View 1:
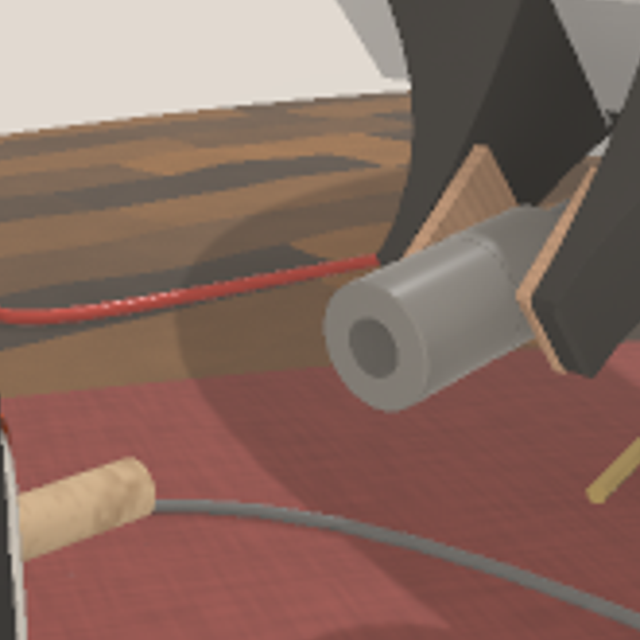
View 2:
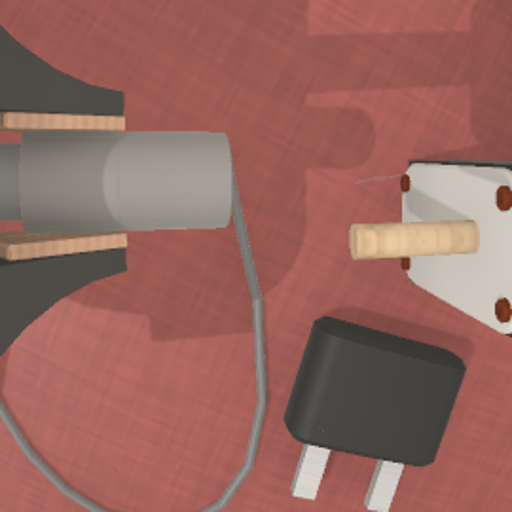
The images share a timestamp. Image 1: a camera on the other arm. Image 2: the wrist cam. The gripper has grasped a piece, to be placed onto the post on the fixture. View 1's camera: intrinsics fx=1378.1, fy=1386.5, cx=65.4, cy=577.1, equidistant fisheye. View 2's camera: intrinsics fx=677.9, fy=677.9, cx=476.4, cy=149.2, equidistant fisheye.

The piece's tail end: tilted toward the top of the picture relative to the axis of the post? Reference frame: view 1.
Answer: yes
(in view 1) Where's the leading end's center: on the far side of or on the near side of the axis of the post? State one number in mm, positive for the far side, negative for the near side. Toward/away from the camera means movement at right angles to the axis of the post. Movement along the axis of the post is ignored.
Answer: -18
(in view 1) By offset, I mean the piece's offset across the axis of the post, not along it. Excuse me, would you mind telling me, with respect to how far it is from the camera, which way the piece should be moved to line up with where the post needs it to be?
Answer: Farther from the camera
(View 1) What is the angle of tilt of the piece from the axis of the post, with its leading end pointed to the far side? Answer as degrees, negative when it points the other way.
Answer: 3
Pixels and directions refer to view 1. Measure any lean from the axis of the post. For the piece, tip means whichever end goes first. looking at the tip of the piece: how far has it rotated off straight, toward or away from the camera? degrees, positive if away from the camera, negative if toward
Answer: +3°
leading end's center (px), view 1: (373,348)
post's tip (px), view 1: (135,487)
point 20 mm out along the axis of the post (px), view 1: (261,442)
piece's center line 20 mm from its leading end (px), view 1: (476,295)
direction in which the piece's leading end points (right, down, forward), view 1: [-0.78, 0.43, -0.46]
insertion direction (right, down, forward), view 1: [-0.80, 0.31, -0.52]
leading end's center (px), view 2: (224,180)
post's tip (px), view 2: (353,241)
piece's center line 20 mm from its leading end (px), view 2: (105,181)
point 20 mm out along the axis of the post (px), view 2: (251,244)
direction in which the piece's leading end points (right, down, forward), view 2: [0.85, 0.00, 0.52]
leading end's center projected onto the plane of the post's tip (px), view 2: (371,179)
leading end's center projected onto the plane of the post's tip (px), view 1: (211,398)
